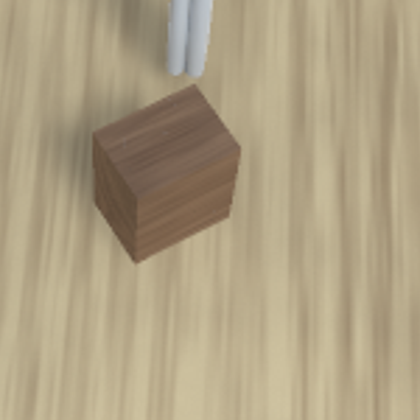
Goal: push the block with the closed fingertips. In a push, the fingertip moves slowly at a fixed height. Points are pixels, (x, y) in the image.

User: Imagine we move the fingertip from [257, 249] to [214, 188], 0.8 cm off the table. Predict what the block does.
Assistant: It slides, and turns counterclockwise by about 35° (seen from above).
